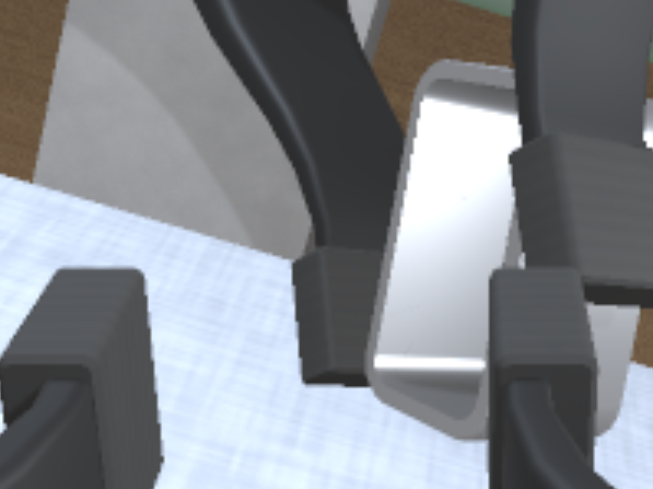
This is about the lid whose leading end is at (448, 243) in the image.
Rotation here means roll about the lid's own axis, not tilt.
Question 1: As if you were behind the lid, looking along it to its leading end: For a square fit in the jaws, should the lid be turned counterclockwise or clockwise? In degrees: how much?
clockwise, 27.8 degrees

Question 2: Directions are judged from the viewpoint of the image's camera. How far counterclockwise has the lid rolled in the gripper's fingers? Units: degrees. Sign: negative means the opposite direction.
-27.8
